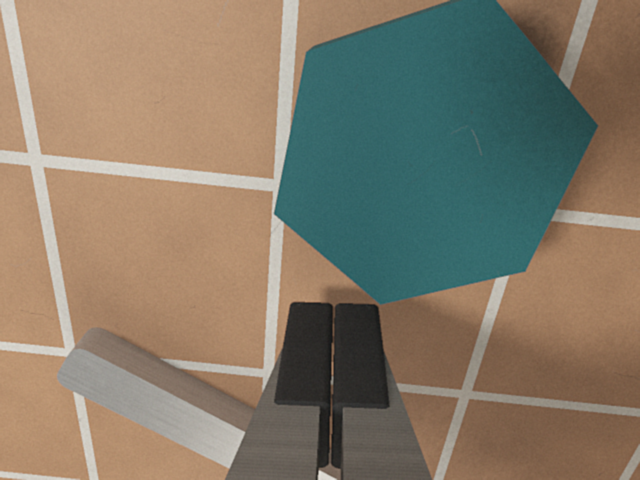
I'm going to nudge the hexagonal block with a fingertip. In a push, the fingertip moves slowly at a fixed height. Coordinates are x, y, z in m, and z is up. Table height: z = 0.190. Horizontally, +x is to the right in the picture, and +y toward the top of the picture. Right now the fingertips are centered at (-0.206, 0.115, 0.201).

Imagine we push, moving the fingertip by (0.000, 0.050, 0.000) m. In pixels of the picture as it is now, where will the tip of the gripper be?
(336, 125)

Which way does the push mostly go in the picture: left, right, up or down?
up

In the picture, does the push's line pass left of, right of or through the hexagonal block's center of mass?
Left of it

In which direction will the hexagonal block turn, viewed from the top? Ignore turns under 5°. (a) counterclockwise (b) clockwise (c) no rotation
b

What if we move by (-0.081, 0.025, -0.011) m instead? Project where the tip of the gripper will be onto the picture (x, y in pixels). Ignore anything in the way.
(11, 214)
